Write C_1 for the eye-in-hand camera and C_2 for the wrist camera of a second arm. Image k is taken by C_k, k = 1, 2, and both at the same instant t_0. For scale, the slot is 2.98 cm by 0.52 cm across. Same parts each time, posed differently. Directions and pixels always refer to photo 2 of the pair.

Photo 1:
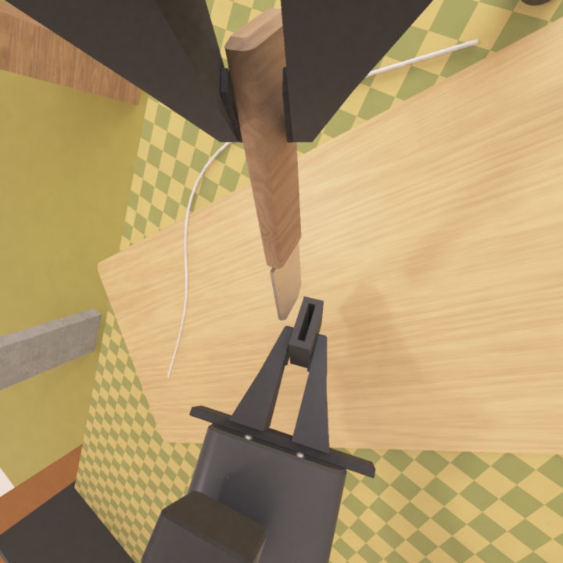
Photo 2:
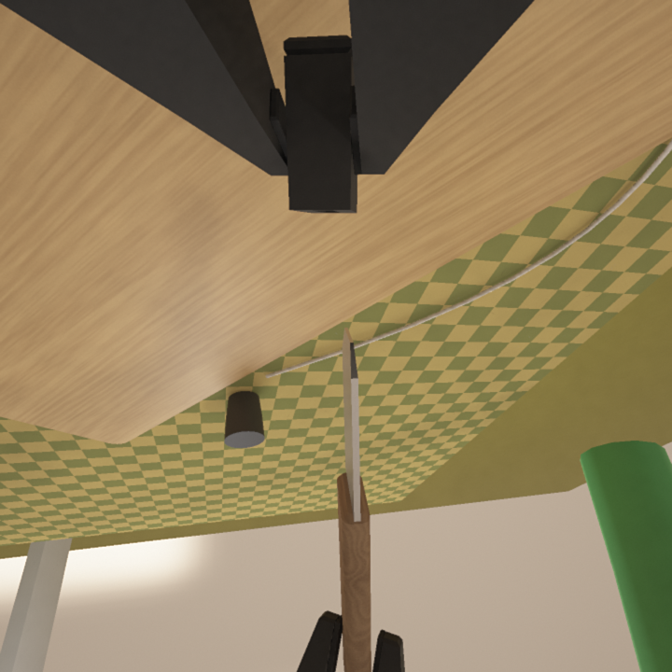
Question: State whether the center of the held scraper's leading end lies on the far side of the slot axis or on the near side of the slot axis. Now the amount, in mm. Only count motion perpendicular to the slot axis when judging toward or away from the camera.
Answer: Near side, 12.1 mm
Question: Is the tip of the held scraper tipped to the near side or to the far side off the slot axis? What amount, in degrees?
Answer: Far side, 0.1°
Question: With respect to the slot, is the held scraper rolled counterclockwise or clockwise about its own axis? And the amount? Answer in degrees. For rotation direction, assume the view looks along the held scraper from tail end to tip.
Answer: Clockwise, 9.3°
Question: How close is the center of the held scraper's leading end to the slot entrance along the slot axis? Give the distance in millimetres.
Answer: 33.4 mm

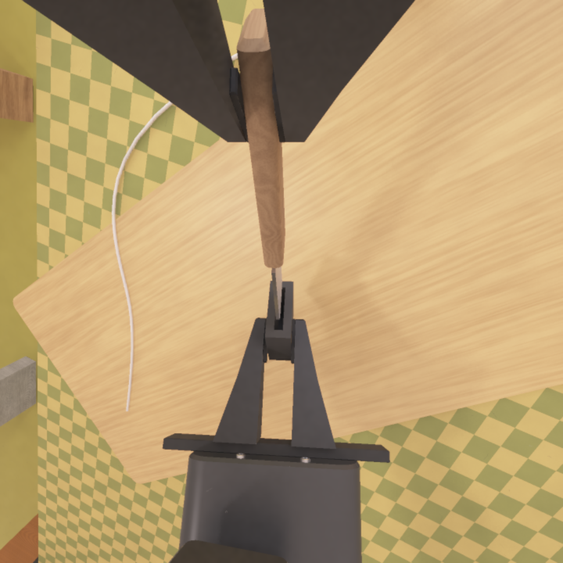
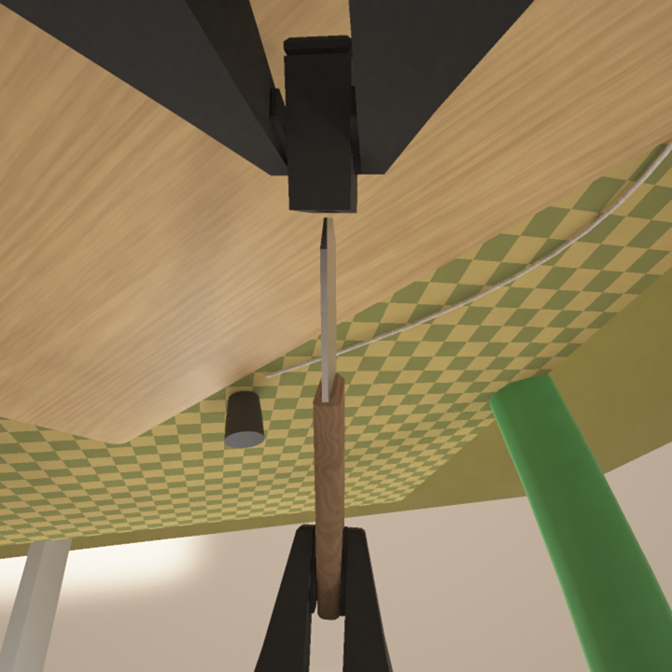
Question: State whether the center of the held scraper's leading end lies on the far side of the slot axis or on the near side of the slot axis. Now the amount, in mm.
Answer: 0.0 mm
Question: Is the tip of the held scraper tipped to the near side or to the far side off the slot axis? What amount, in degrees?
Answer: 0.0°
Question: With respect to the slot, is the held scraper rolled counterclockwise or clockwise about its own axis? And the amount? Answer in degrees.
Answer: 0.0°
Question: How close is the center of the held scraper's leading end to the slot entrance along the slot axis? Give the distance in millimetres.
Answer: 1.7 mm
